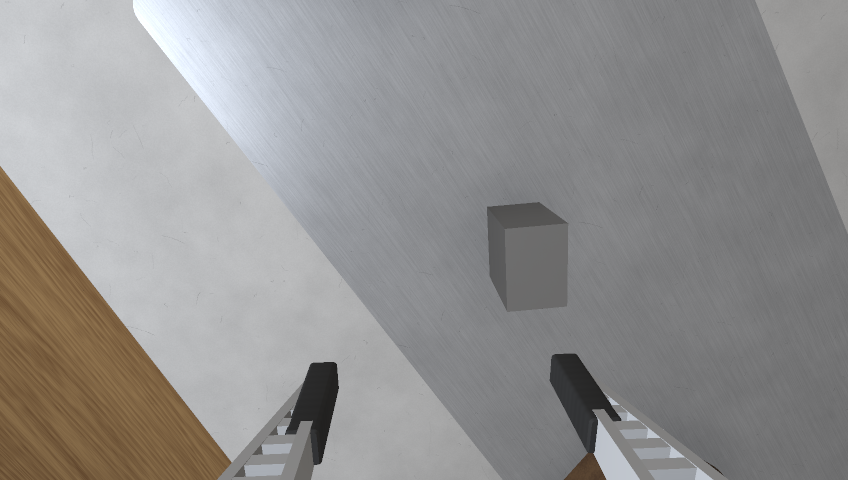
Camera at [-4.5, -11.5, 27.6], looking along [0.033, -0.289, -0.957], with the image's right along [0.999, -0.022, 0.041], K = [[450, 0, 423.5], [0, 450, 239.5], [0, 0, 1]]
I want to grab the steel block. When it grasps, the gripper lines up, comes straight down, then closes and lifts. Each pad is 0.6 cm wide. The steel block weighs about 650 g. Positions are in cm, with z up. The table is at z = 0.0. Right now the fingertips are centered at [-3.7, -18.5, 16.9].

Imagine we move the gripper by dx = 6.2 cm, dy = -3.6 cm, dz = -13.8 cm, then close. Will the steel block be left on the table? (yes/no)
no

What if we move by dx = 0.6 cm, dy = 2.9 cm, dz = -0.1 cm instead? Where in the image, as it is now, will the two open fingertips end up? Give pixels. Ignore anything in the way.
[352, 274] and [576, 268]

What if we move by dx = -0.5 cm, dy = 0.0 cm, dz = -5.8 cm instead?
[346, 291] and [492, 286]
